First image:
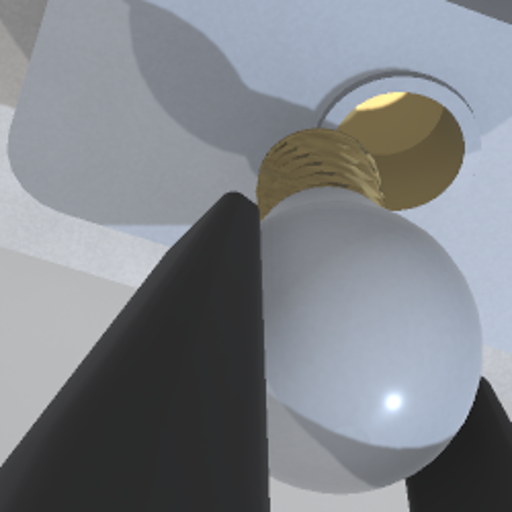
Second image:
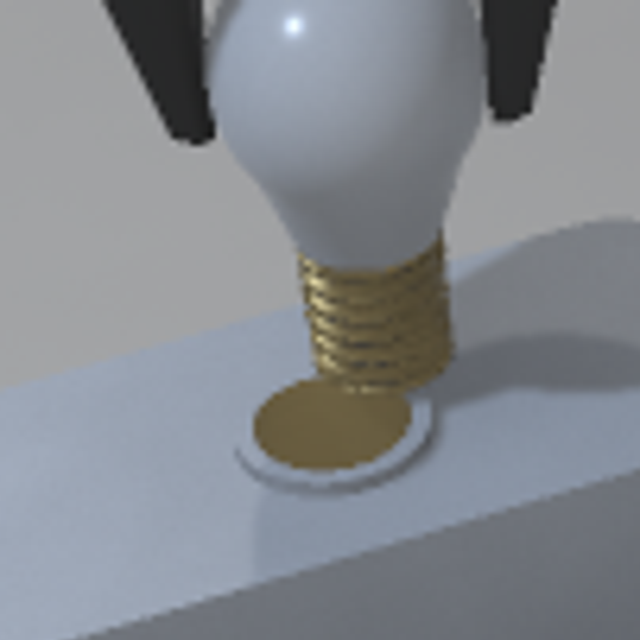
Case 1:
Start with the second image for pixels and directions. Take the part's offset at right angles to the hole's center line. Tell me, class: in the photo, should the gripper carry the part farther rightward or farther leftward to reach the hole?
It should carry it farther leftward.
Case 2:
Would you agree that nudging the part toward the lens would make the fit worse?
No
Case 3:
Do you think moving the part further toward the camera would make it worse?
No
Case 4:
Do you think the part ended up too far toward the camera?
No
